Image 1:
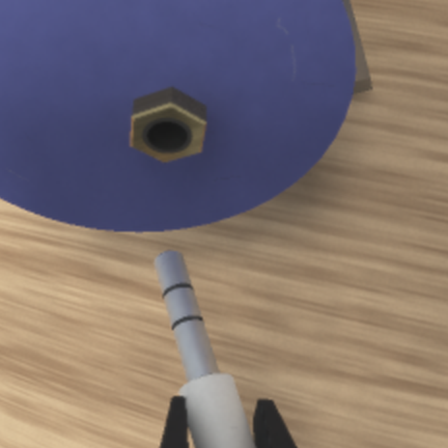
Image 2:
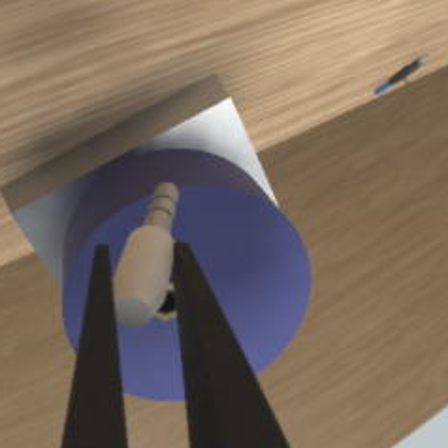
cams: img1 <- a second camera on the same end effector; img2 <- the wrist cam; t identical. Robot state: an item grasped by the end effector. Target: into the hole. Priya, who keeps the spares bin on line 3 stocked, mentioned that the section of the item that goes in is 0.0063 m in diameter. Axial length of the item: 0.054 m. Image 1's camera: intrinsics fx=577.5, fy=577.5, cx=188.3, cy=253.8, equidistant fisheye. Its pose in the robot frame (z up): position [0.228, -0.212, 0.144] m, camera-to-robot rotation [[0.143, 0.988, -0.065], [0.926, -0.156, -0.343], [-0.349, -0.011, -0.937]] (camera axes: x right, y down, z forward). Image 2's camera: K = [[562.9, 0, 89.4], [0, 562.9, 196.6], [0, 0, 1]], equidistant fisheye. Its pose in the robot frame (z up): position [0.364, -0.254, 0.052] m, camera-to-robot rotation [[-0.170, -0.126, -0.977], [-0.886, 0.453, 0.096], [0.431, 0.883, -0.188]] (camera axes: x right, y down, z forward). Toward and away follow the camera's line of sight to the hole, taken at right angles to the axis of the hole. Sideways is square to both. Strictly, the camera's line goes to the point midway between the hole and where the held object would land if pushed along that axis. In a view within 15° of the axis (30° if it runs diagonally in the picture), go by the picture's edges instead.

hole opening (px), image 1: (167, 136)
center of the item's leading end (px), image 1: (167, 256)
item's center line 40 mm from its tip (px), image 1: (221, 435)
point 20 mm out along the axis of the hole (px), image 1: (161, 234)
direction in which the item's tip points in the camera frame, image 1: [-0.26, -0.80, 0.55]
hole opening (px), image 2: (167, 302)
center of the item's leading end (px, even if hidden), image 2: (167, 192)
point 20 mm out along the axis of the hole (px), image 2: (179, 343)
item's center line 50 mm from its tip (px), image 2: (135, 300)
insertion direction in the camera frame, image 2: [-0.04, -0.37, 0.93]
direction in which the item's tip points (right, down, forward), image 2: [0.23, -0.40, 0.89]
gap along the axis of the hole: 1 mm
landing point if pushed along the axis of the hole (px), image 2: (166, 190)
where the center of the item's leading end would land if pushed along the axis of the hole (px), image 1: (167, 252)

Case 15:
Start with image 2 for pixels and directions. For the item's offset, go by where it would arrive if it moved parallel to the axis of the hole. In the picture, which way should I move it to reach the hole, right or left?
left

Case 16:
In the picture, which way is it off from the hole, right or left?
right

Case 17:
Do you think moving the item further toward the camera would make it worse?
Yes

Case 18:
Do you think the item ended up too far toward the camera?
Yes

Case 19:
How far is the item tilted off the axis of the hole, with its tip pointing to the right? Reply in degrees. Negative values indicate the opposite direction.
+15

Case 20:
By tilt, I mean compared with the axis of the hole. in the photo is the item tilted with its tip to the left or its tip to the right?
right
